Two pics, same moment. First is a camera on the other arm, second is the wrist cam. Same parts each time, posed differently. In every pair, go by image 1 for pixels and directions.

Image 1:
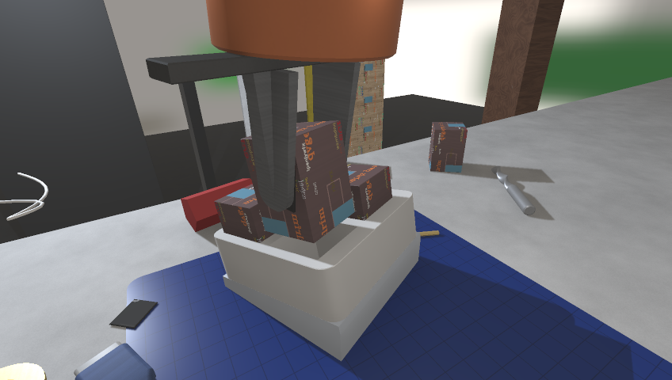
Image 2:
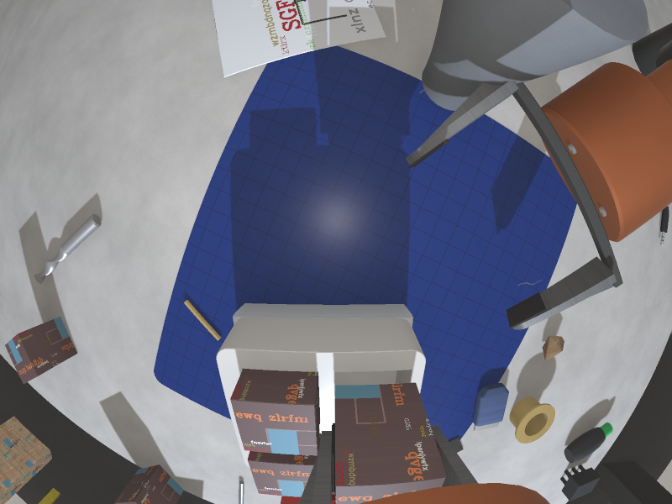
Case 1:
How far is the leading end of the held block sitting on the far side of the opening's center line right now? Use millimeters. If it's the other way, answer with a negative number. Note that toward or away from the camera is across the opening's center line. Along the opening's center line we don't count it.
0.0
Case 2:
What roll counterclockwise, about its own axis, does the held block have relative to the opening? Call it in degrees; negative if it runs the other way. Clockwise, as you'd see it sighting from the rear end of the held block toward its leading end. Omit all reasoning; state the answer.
0
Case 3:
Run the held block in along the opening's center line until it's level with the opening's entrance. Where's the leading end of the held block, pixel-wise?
(313,235)

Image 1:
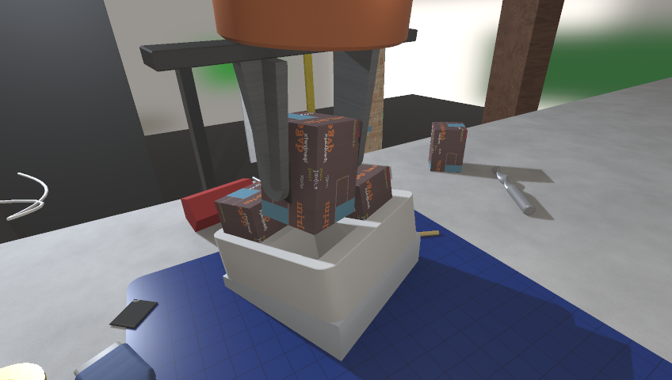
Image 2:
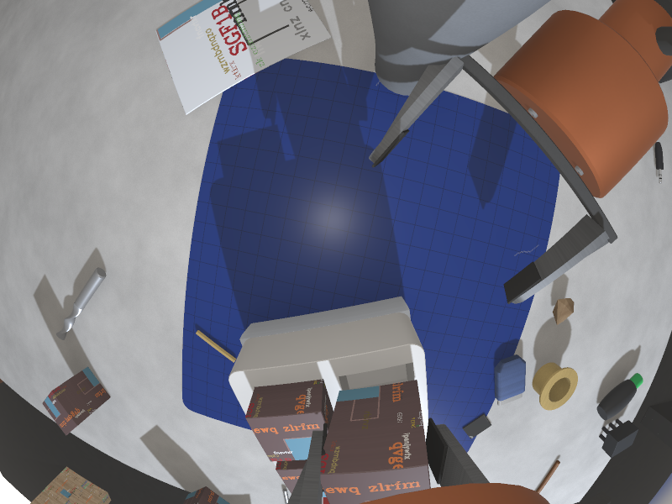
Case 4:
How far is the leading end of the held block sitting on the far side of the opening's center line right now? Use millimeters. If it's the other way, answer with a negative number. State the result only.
-0.2
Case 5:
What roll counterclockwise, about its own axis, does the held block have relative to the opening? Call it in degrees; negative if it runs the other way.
2
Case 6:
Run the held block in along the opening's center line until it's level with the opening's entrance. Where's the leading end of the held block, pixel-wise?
(313,236)

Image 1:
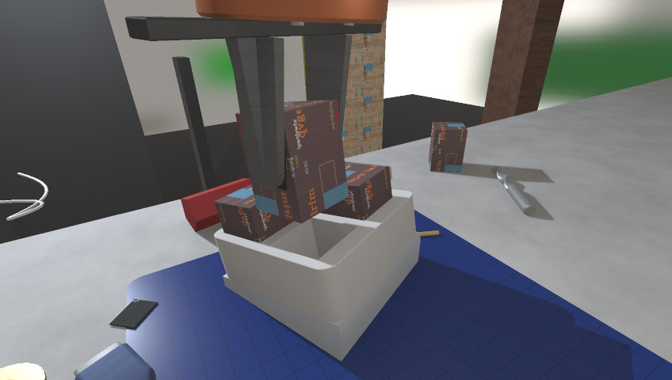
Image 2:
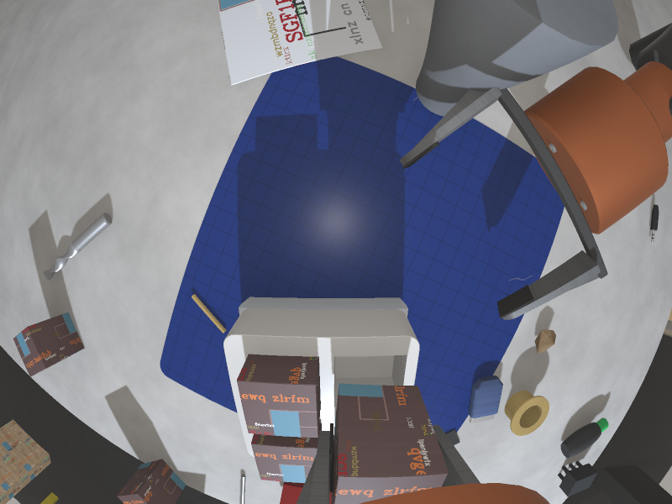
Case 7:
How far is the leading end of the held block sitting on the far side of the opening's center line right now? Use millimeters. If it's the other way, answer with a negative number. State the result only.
1.5
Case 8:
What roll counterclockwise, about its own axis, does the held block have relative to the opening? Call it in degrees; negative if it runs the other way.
-4
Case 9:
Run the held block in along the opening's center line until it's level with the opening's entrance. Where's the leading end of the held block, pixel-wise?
(310,235)
